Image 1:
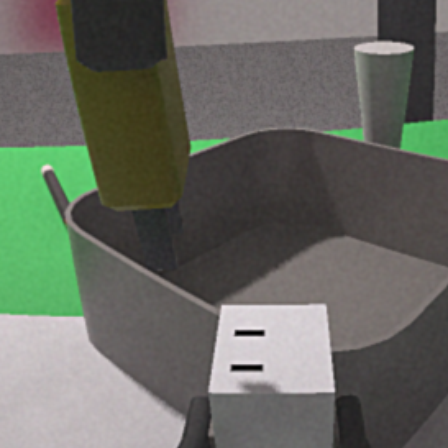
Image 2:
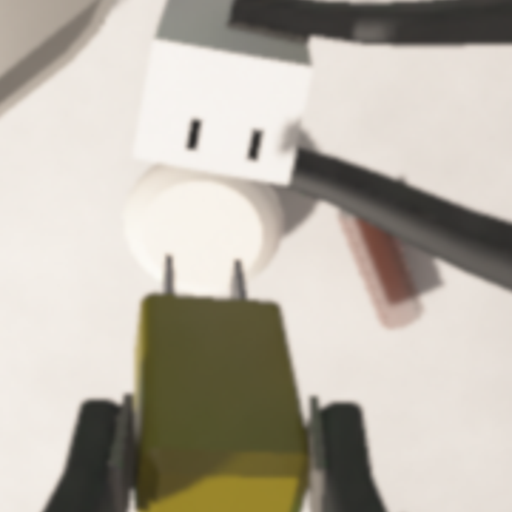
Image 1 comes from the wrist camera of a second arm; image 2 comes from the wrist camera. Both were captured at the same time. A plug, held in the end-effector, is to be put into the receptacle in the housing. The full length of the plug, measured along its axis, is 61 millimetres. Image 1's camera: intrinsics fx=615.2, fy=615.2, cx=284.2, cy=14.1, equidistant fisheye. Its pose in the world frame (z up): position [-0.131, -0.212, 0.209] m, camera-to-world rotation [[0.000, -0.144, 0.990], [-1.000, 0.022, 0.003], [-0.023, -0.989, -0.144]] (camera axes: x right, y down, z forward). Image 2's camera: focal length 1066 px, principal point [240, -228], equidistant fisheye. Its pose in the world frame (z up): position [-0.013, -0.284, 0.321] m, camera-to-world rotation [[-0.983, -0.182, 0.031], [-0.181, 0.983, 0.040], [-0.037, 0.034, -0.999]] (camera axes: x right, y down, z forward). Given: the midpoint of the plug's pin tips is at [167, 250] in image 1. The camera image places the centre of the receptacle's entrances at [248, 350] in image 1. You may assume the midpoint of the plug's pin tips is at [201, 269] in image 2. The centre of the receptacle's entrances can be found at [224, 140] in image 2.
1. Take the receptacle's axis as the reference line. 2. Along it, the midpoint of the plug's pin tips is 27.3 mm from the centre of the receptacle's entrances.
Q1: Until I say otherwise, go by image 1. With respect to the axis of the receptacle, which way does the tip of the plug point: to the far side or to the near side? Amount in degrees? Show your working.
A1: Tip at [167, 250]
30 mm back along its center line: [138, 126]
If it were straight, that would be at [154, 119]
The difference has a component of 5.0 px to the near side
At about 1.75 px/mm, that's 5.0 / 1.75 = 2.9 mm
Its back end leans asin(2.9 / 30) = 6° that way, so its tip points to the far side
So: 6° to the far side
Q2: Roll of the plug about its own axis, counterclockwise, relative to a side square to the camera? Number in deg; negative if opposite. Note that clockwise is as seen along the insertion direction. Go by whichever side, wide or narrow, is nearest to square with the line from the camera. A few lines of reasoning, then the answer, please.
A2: Across its tip, its midline runs from [152, 251] to [181, 249]
Square to the camera, that would run from [152, 253] to [181, 247]
So it's rolled about 15° clockwise
So: -15
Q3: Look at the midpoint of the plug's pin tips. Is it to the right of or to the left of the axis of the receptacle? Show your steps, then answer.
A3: Tip at [167, 250], receptacle at [248, 350]
Gap along the axis ≈ 27.3 mm
Pushed straight in, it lands at [179, 346]
Its miss has a component of 68.5 px left
Scale that way ≈ 4.32 px/mm
Offset = 68.5 / 4.32 = 15.9 mm
So: left
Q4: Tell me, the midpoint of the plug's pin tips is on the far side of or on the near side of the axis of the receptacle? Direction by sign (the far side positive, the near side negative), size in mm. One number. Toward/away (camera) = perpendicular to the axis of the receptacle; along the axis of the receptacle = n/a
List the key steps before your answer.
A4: Image 1: tip at [167, 250], receptacle at [248, 350]
Image 2: tip at [201, 269], receptacle at [224, 140]
Let g be the gap along the axis, d the offset away from image 1's camera, and s the offset to the right in image 1
s ≈ -15.8 mm
In image 1 it looks 22.1 mm out along the axis: 0.76 g + 0.65 d + 0.05 s = 22.1
In image 2 it looks -2.6 mm across the axis (right is positive): -1.0 d - 0.04 s = -2.6
Solving: g = 27.4 mm, d = 3.2 mm
So: 3.2
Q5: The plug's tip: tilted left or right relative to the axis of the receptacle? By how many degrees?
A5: 5° right
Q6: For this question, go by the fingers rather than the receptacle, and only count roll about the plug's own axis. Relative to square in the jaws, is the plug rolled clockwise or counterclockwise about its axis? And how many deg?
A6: 8° clockwise
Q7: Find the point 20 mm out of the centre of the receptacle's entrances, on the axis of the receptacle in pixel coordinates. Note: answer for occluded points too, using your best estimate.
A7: [244, 281]
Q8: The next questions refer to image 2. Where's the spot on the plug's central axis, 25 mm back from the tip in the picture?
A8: [209, 350]
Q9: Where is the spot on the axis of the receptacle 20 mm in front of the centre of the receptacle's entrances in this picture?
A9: [221, 178]
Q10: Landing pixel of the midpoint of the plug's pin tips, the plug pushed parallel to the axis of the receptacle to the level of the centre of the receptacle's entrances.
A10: [207, 208]
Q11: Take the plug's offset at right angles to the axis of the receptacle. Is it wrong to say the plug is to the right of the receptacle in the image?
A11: Yes
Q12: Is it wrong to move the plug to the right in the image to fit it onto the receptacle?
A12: No
